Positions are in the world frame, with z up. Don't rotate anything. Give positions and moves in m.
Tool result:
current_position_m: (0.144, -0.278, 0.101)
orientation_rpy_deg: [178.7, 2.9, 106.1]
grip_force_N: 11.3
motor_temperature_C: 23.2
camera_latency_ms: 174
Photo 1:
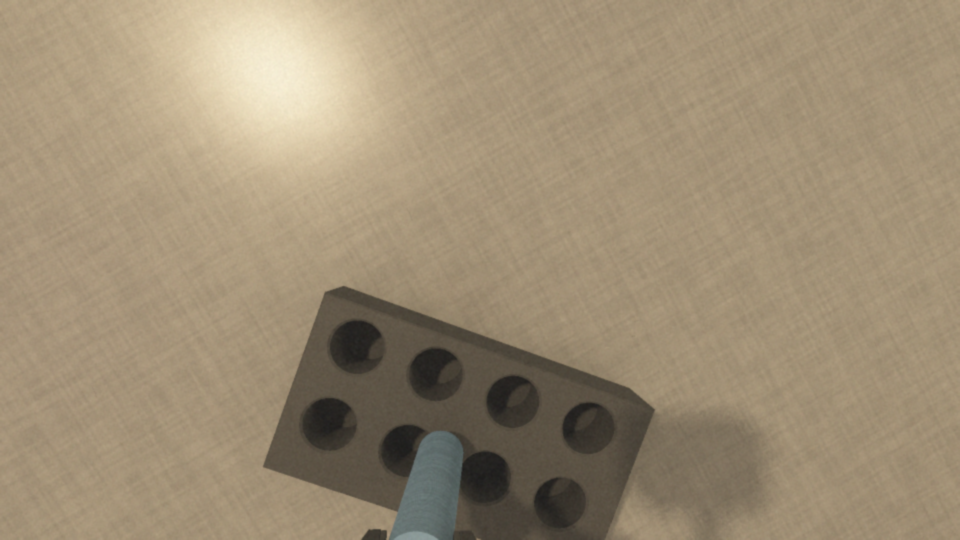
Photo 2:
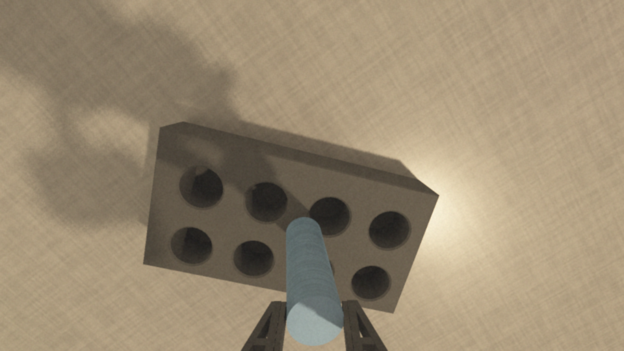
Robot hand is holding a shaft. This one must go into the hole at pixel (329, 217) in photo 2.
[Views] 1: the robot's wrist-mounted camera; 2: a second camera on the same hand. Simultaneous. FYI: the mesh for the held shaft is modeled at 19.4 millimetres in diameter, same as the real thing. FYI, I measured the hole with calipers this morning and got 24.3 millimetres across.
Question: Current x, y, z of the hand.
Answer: (0.144, -0.278, 0.101)

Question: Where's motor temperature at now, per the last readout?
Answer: 23.2 C
